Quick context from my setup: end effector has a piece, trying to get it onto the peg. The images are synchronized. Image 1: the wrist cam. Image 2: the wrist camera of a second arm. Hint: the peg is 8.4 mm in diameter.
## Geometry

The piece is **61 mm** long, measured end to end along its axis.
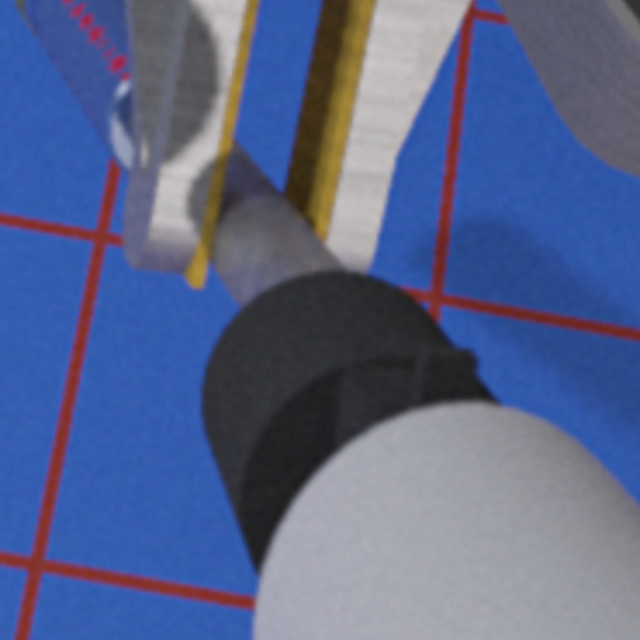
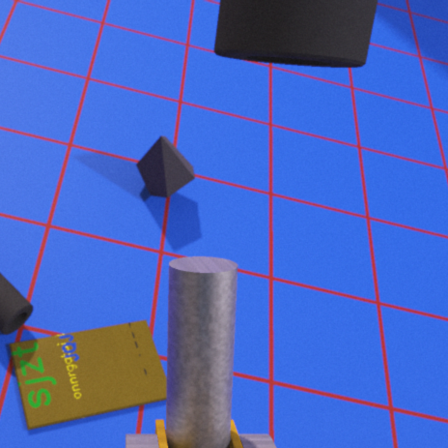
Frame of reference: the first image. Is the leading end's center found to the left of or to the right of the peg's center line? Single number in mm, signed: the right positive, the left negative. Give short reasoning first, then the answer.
Leading end at (328, 395), peg at (334, 345)
Gap along the axis ≈ 23.4 mm
Pushed straight on, it lands at (243, 275)
Its miss has a component of 91.8 px to the left
Scale that way ≈ 13.71 px/mm
Offset = 91.8 / 13.71 = 6.7 mm
Answer: -6.7

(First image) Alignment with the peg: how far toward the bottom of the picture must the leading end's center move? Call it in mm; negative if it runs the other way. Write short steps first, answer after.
Leading end at (328, 395), peg at (334, 345)
Gap along the axis ≈ 23.4 mm
Pushed straight on, it lands at (243, 275)
Its miss has a component of 76.8 px toward the top of the picture
Scale that way ≈ 13.4 px/mm
Offset = 76.8 / 13.4 = 5.7 mm
Answer: +5.7

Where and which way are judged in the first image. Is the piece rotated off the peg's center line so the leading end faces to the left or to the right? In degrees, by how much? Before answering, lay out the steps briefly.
Leading end at (328, 395)
30 mm back along its center line: (438, 594)
If it were straight, that would be at (489, 623)
The difference has a component of 51.0 px to the left
At about 20.19 px/mm, that's 51.0 / 20.19 = 2.5 mm
Its back end leans asin(2.5 / 30) = 5° that way, so its leading end points to the right
Answer: Right, 5 deg

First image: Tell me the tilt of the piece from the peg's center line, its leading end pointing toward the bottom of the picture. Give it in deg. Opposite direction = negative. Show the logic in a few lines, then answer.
Leading end at (328, 395)
30 mm back along its center line: (438, 594)
If it were straight, that would be at (489, 623)
The difference has a component of 32.5 px toward the top of the picture
At about 19.29 px/mm, that's 32.5 / 19.29 = 1.7 mm
Its back end leans asin(1.7 / 30) = 3° that way, so its leading end points toward the bottom of the picture
Answer: +3
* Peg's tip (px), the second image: (203, 264)
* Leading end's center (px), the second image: (287, 60)
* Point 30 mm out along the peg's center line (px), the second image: (211, 1)
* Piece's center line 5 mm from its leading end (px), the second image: (295, 10)
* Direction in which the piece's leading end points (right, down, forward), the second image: [-0.09, 0.96, 0.27]
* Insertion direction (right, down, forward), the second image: [0.00, 0.97, 0.23]
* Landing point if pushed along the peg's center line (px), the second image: (274, 272)
